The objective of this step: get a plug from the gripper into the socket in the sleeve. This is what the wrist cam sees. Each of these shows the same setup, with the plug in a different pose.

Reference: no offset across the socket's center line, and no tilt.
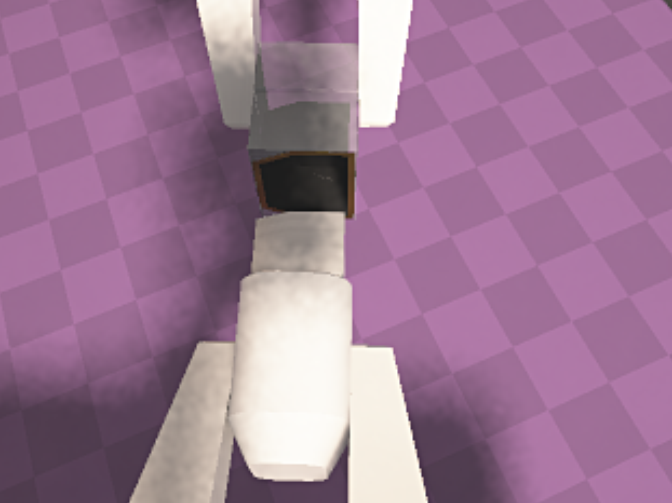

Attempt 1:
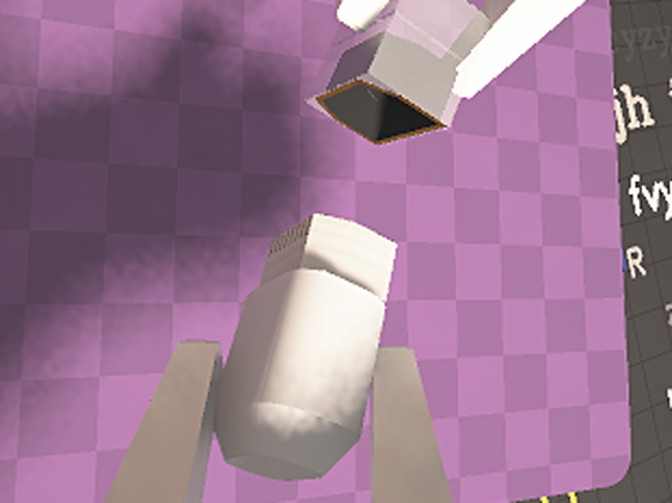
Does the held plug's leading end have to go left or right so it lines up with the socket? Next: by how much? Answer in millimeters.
left, 1.7 mm
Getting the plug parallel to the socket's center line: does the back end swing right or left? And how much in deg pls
left, 8 degrees
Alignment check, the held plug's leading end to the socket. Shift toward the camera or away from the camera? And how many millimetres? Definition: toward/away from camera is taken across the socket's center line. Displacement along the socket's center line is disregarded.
away, 0.6 mm
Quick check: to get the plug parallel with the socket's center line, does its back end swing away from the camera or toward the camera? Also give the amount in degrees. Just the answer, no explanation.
away, 15 degrees
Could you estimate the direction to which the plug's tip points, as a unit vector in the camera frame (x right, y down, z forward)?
[0.21, -0.83, 0.52]
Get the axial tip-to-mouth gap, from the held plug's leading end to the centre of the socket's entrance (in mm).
26.4 mm

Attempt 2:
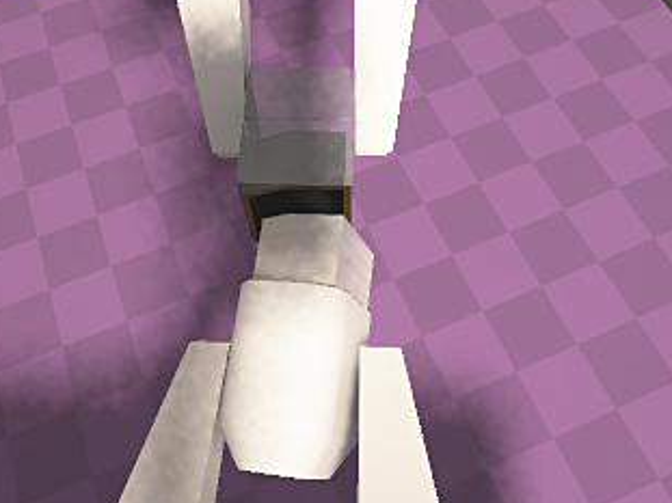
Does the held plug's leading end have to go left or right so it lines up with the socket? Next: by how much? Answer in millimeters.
left, 3.5 mm
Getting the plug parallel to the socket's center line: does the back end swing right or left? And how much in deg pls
right, 5 degrees
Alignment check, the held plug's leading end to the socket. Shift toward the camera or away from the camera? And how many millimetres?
toward, 0.6 mm
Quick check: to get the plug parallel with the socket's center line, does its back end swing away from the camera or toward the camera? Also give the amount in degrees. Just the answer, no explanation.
toward, 10 degrees
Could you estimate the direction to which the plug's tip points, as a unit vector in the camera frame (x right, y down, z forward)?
[0.13, -0.93, 0.34]
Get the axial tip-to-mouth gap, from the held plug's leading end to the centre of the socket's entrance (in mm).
2.1 mm

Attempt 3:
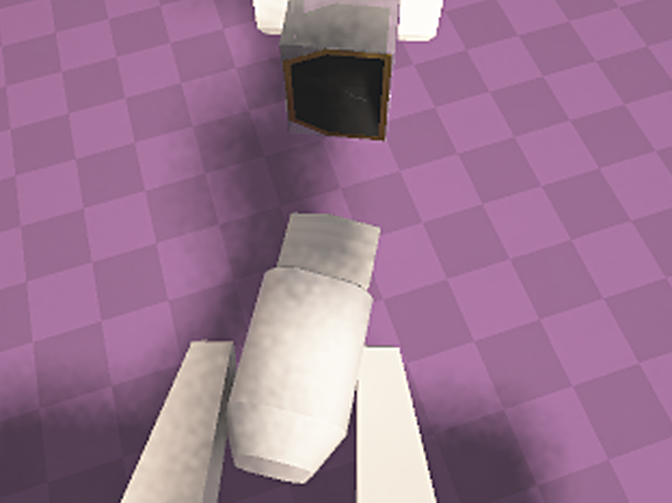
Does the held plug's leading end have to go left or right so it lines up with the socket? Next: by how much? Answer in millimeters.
left, 1.8 mm
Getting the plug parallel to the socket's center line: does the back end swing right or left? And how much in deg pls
right, 5 degrees
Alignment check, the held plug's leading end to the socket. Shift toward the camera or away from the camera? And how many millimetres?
toward, 13.7 mm
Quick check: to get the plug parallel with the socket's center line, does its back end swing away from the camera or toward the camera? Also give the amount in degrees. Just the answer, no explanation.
0 degrees
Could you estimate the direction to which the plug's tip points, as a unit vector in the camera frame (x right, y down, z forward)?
[0.21, -0.84, 0.50]
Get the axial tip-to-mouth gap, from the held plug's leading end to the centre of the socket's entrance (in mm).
21.2 mm

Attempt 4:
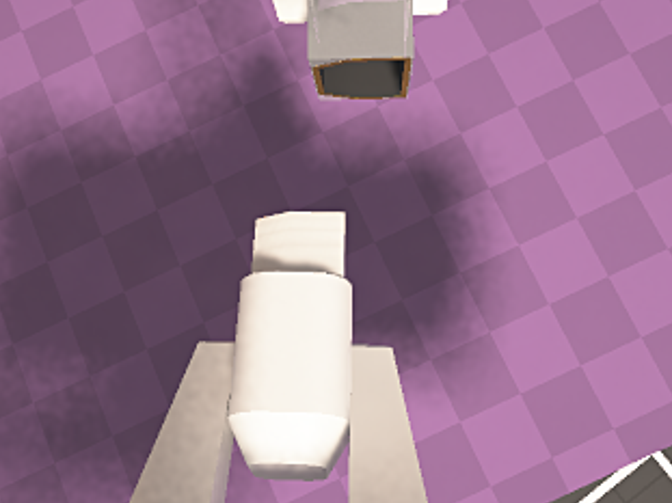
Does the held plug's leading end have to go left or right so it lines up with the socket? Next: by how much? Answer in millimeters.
right, 11.1 mm
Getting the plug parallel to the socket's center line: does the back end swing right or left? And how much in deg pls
right, 2 degrees
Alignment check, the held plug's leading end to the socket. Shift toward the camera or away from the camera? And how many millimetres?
away, 6.6 mm
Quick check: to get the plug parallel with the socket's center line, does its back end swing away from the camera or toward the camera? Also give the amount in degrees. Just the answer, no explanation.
away, 20 degrees
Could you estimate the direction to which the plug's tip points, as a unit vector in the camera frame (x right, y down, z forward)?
[0.03, -0.87, 0.49]
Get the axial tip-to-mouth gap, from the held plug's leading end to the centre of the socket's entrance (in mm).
30.9 mm

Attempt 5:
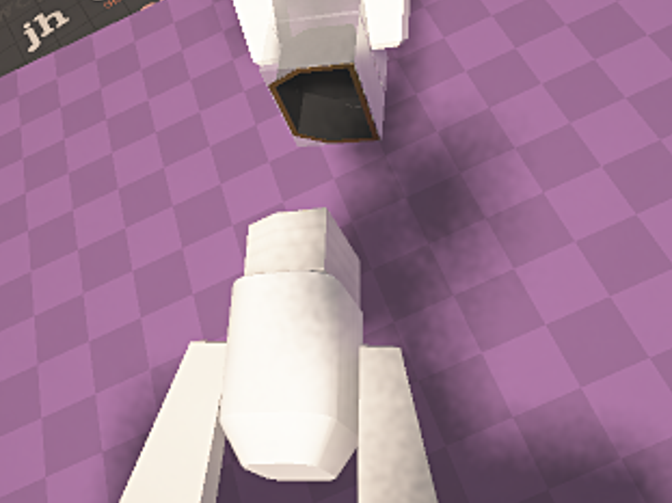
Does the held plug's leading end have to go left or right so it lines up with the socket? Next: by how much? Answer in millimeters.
right, 0.5 mm
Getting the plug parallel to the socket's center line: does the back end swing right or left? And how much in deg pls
left, 4 degrees
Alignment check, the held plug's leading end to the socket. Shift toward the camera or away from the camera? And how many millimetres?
away, 1.7 mm
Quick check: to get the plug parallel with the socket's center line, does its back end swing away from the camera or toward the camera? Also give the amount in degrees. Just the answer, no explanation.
toward, 1 degree
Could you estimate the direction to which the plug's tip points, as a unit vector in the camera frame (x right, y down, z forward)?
[0.03, -0.87, 0.49]
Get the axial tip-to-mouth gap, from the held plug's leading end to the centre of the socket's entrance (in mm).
30.2 mm
